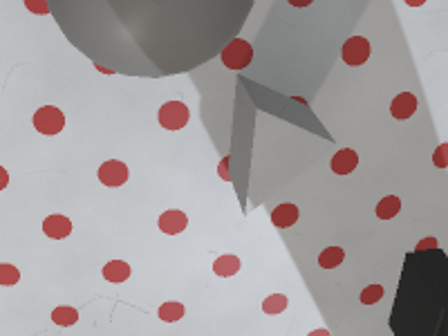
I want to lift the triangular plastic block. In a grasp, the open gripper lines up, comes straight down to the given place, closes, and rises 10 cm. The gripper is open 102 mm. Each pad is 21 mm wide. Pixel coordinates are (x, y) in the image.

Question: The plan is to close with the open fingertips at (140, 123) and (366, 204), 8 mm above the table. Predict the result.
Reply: It's held firmly, and lifts cleanly.
